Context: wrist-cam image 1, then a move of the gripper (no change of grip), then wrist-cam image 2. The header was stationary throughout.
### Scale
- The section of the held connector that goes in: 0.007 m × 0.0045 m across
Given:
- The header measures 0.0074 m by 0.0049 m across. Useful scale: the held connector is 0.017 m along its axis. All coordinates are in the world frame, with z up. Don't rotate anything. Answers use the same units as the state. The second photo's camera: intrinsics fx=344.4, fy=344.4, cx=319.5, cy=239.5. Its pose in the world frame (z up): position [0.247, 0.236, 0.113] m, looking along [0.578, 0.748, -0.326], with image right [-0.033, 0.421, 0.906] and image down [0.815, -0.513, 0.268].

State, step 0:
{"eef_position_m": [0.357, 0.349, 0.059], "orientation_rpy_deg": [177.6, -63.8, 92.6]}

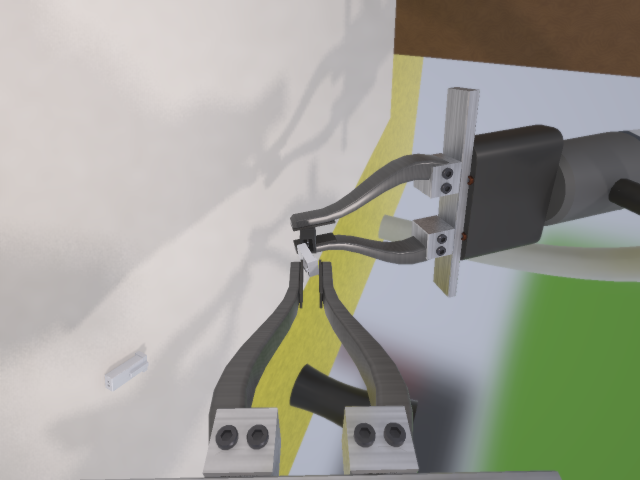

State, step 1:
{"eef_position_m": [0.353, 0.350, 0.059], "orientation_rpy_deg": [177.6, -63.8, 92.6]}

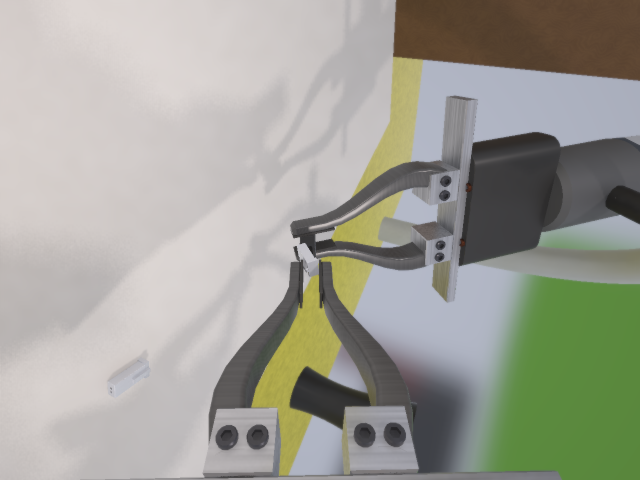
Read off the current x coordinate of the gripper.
0.353
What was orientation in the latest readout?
[177.6, -63.8, 92.6]
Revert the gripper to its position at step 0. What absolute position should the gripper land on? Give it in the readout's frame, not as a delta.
[0.357, 0.349, 0.059]
